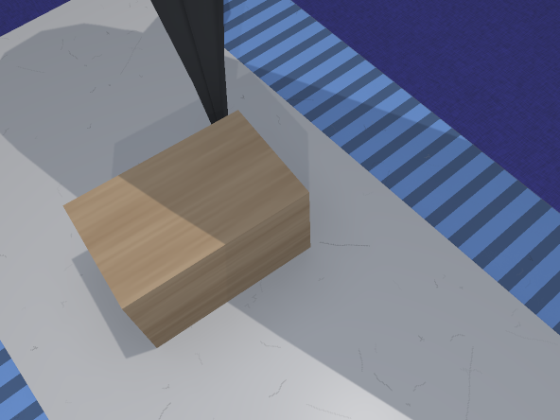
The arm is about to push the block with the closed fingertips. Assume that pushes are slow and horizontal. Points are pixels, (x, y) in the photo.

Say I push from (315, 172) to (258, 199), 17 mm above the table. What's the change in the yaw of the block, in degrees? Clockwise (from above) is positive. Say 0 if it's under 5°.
0
